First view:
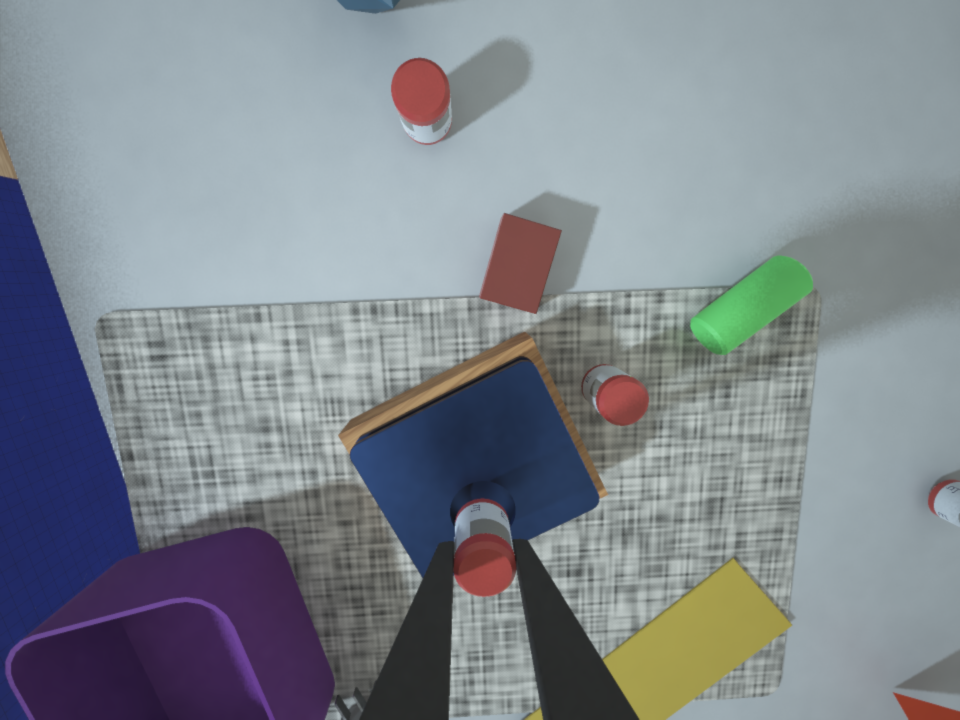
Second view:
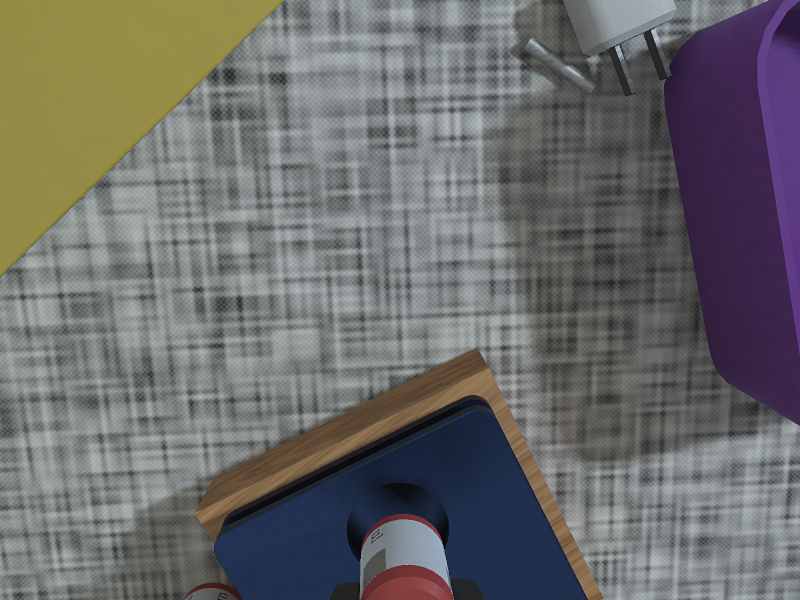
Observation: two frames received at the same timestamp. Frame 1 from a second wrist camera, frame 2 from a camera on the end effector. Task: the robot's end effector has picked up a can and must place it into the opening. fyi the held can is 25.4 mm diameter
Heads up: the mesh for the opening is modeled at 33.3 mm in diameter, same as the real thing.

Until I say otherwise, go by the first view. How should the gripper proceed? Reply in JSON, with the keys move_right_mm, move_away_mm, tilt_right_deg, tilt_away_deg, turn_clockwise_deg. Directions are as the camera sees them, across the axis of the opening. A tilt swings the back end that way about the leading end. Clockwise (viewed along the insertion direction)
{"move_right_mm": 0.9, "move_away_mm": 0.8, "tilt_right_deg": 0, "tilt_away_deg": -1, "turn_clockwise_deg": 0}
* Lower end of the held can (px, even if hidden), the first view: (481, 520)
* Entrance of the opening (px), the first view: (482, 511)
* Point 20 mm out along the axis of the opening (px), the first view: (484, 534)
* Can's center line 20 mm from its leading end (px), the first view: (483, 546)
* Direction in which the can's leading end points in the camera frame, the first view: [-0.03, -0.20, 0.98]
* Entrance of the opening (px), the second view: (398, 530)
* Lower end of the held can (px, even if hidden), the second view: (402, 548)
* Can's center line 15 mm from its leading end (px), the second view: (404, 576)
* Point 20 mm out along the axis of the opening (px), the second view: (400, 566)
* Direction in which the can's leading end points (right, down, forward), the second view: [-0.04, -0.17, 0.98]
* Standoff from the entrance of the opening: 0.94 cm
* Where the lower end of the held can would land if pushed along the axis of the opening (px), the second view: (401, 532)
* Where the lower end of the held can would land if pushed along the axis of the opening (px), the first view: (481, 510)
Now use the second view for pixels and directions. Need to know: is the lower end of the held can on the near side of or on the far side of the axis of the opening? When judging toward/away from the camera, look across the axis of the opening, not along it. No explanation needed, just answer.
Far side
